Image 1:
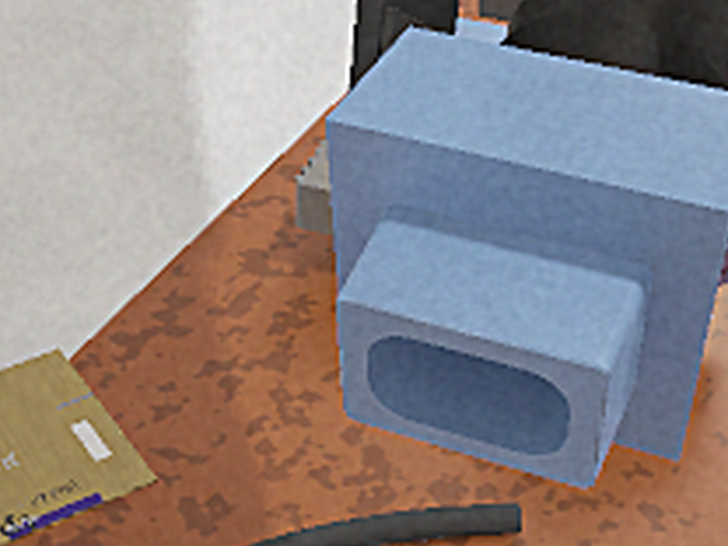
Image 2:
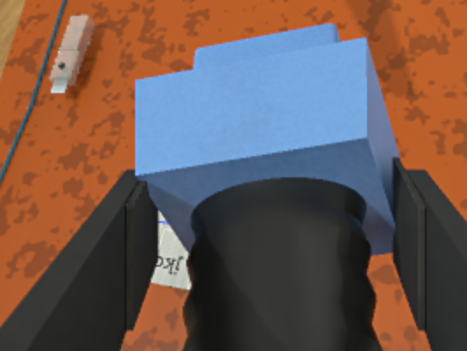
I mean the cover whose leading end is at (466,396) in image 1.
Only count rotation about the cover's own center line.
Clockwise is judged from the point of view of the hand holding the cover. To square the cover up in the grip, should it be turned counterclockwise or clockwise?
clockwise
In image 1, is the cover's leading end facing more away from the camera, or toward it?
toward
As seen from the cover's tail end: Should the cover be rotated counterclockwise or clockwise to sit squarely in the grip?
clockwise
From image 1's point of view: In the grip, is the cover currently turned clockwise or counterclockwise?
clockwise
